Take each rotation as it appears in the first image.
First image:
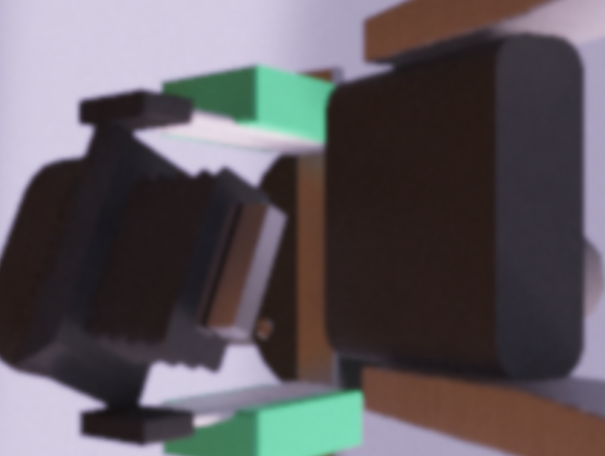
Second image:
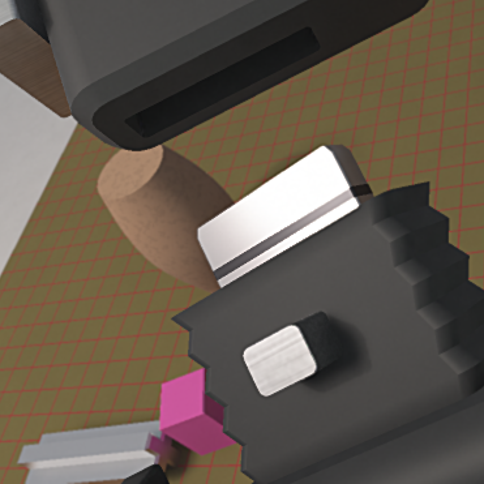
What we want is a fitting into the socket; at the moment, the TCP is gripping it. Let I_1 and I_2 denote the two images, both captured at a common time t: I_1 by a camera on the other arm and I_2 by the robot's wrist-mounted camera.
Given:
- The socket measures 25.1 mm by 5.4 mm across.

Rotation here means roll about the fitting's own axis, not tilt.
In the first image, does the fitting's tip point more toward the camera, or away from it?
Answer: Toward

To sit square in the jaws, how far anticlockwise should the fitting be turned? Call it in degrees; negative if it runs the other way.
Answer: 23
